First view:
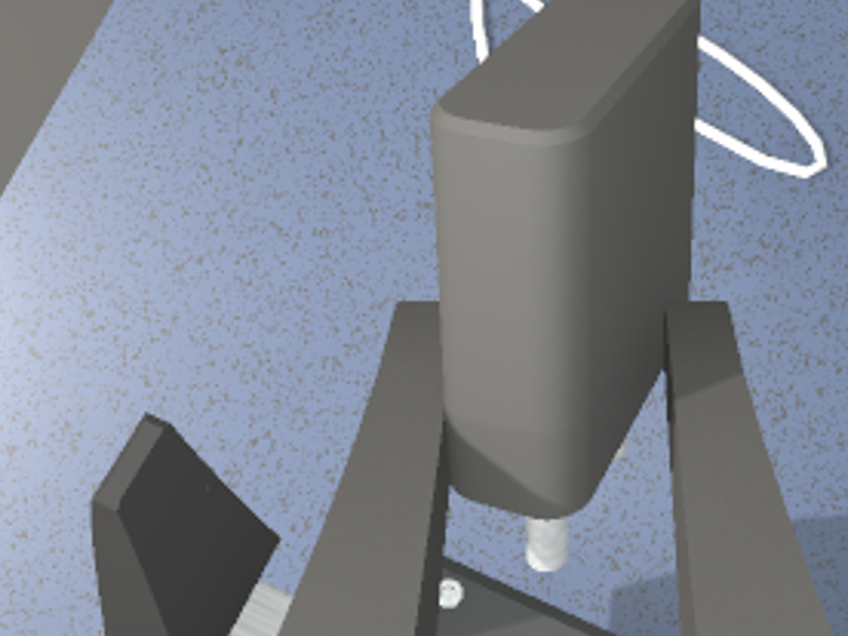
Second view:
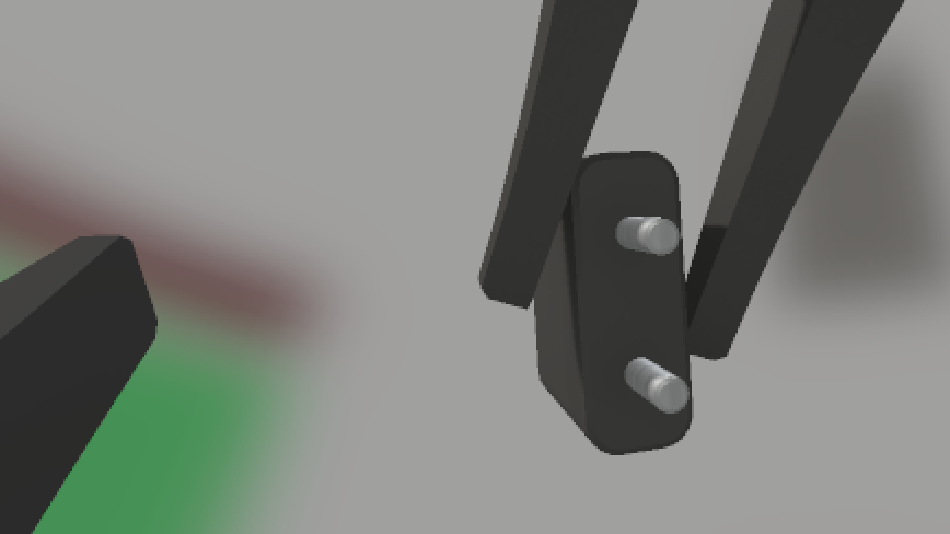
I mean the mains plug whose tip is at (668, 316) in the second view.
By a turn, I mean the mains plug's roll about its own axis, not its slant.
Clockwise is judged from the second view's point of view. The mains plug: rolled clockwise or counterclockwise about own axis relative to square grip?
Counterclockwise
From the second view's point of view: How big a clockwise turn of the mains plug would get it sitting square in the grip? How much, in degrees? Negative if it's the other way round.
21
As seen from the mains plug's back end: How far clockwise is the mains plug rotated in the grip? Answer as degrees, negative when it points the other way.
21
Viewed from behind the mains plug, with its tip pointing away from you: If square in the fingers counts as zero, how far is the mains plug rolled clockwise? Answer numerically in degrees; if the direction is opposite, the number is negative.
21
